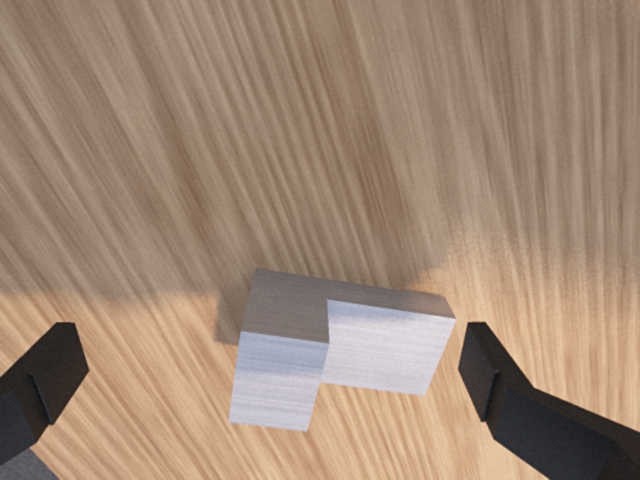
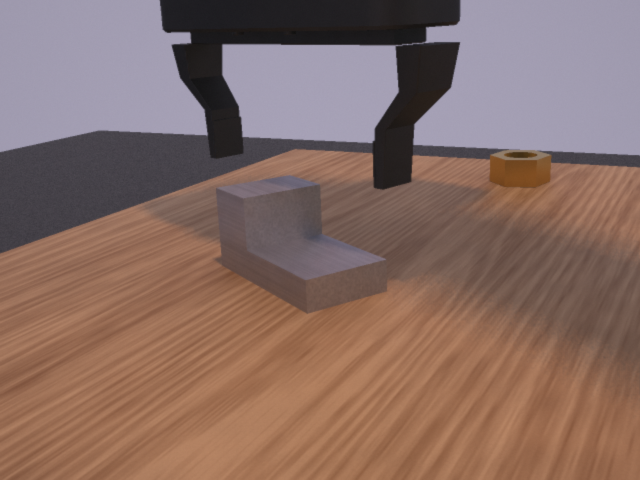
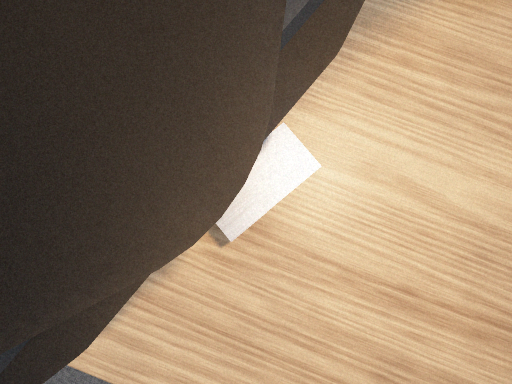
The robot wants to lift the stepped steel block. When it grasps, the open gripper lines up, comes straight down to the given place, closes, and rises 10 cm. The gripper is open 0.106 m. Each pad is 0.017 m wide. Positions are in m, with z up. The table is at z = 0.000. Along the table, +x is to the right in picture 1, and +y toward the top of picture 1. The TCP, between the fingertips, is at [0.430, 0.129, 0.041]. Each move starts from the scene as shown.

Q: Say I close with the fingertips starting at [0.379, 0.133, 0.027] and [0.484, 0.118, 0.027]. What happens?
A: It's held firmly, and lifts cleanly.

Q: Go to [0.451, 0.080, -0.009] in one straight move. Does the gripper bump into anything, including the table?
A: Yes.

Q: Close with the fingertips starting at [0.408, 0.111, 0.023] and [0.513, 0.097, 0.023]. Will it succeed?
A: Yes.

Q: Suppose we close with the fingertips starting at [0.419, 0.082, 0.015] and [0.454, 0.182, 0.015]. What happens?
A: It's held firmly, and lifts cleanly.

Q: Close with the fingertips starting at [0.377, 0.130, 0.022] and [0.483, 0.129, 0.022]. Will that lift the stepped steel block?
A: Yes
